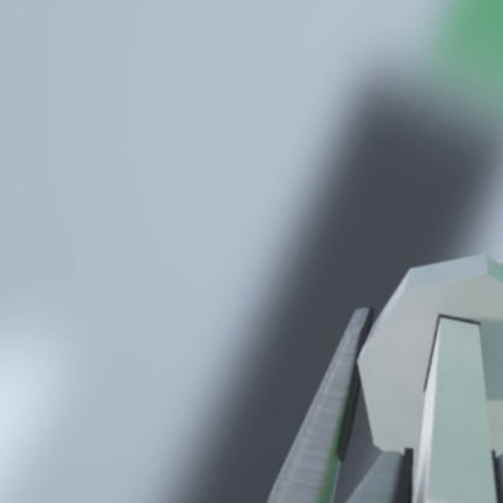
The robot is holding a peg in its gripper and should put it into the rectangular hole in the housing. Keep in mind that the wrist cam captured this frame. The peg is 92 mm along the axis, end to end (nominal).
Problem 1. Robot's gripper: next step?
It's lined up and straight, so push it straight in.
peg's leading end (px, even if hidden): [452, 357]
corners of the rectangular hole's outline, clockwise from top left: [439, 314], [480, 322], [465, 399], [424, 391]
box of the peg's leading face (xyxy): [429, 320, 475, 394]
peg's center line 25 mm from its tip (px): [451, 394]
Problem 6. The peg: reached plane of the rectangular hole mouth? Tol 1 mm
yes
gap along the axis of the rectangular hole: 0 mm
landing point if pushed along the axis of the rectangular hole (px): [452, 357]
